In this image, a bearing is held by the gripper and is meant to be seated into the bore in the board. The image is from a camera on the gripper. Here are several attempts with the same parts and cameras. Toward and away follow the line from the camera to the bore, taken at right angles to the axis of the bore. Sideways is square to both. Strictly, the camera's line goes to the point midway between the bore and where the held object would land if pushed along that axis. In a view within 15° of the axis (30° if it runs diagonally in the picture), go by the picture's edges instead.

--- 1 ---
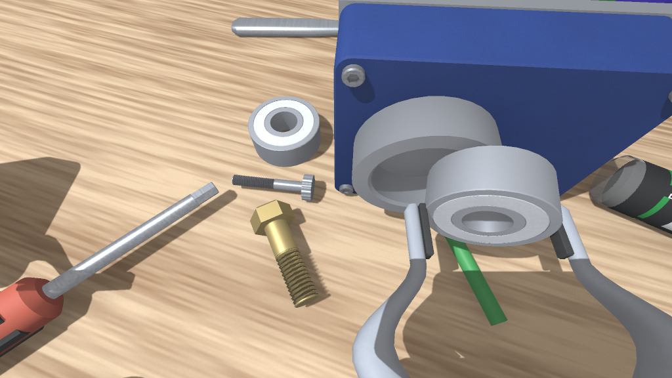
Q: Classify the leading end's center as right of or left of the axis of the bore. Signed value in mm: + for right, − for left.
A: 18.3
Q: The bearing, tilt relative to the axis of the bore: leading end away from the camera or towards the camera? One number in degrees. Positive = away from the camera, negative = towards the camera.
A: 4.1
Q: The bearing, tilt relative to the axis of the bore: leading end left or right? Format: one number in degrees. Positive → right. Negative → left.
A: 8.9
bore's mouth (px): [424, 182]
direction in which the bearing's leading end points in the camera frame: [0.24, -0.84, 0.48]

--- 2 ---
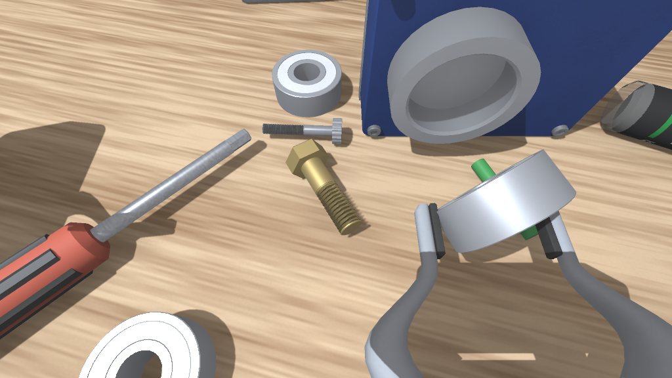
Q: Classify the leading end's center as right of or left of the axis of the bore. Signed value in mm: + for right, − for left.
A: 0.0
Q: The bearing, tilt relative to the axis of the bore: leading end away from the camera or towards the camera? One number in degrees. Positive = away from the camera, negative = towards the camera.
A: -28.8
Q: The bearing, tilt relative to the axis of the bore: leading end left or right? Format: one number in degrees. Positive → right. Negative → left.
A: -18.4
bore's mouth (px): [460, 101]
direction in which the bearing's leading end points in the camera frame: [-0.50, -0.84, 0.19]

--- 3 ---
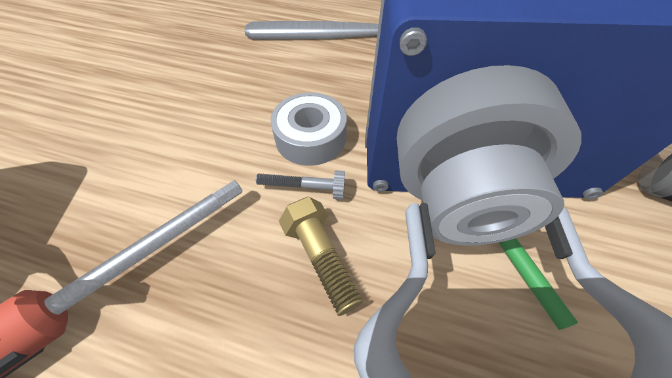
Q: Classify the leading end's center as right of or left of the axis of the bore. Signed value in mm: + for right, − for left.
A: -2.0
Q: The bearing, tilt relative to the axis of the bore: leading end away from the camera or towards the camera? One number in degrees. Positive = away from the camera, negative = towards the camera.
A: -1.6
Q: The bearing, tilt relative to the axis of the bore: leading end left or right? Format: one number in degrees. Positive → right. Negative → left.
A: -2.6
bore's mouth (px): [482, 167]
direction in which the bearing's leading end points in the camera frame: [-0.01, -0.84, 0.55]

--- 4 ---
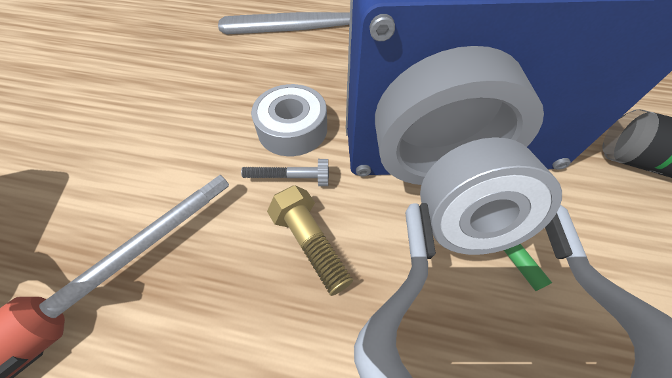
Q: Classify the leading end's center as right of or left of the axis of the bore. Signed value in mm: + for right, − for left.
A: 1.7
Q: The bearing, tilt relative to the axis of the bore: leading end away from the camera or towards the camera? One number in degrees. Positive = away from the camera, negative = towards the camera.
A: 15.9
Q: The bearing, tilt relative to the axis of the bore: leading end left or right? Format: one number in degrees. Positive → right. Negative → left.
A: -7.7
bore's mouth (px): [456, 144]
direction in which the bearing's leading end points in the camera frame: [-0.02, -0.65, 0.76]

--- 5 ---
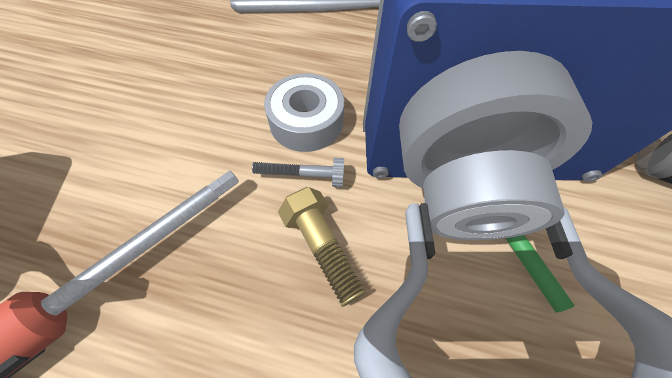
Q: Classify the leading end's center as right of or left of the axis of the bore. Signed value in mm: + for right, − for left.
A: -3.1
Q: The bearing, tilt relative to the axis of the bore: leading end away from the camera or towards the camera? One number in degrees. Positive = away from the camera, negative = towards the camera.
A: -1.8
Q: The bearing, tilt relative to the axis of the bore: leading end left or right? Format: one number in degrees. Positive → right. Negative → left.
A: 3.0
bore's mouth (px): [488, 156]
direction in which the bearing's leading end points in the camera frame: [0.04, -0.90, 0.42]

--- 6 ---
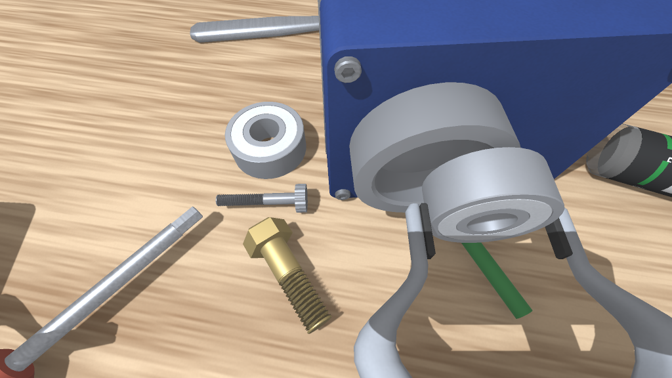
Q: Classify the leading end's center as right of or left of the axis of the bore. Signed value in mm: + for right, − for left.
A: 12.7
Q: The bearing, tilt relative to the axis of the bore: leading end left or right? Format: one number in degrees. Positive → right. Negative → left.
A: 3.9
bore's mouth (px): [433, 178]
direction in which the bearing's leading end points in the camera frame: [0.00, -0.87, 0.49]
